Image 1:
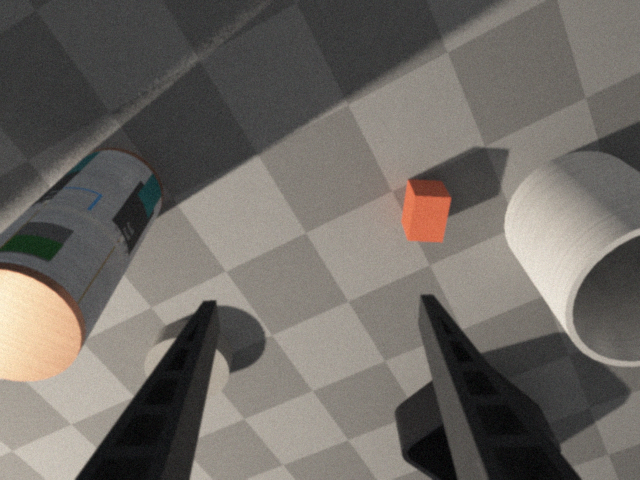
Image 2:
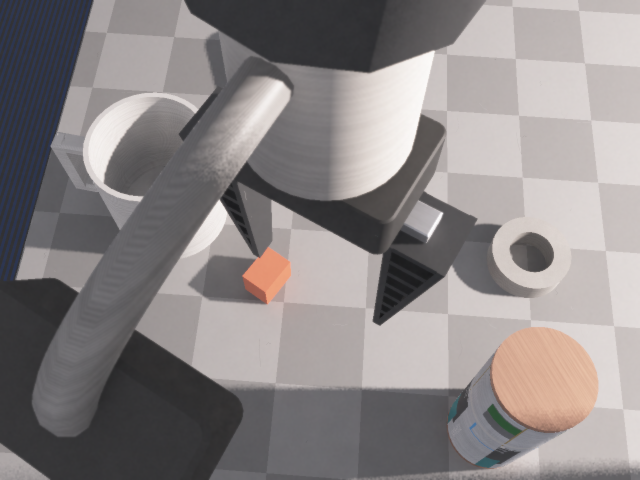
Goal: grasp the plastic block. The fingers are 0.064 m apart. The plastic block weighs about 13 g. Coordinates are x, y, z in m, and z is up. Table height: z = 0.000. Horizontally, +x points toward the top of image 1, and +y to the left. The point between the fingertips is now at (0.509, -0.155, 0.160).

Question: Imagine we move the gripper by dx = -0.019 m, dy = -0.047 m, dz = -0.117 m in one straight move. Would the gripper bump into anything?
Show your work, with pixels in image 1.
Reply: Path of the gripper's tip: (318, 312) to (403, 209)
Height above the table: 0.160 m to 0.043 m
Nothing is in the way.
Answer: No.
